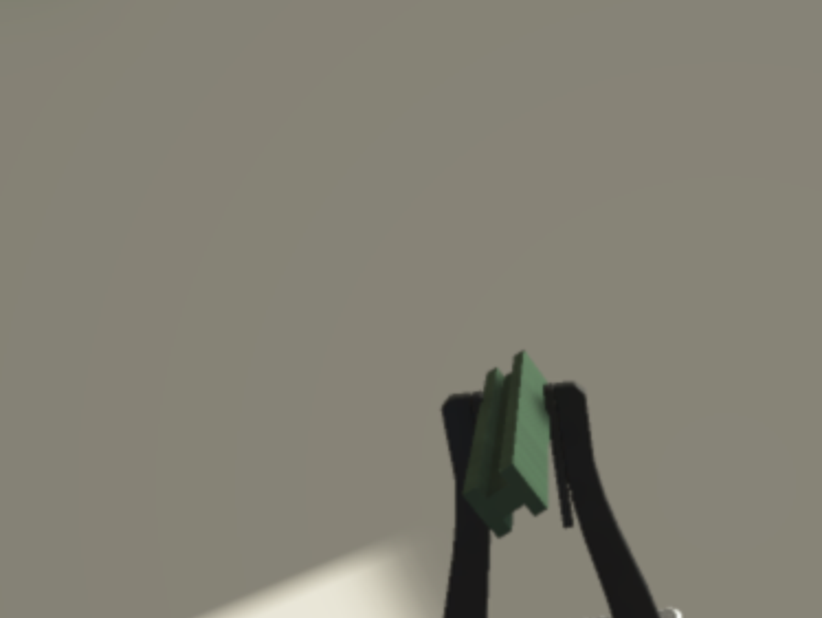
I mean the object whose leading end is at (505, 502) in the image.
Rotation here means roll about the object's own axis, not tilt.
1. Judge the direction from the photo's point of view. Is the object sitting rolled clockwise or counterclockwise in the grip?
counterclockwise
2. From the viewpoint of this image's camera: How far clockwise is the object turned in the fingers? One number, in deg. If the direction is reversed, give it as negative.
-27
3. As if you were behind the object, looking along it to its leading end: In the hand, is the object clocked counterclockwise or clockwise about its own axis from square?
clockwise
